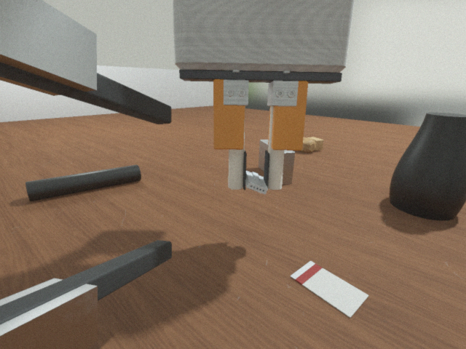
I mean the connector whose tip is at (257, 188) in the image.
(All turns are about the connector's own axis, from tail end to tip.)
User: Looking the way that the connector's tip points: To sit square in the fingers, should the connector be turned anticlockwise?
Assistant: no

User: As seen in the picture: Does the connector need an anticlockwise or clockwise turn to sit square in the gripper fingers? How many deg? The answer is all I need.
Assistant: 21 degrees anticlockwise

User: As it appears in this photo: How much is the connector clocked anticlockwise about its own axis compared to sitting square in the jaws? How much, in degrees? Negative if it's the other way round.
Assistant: -21
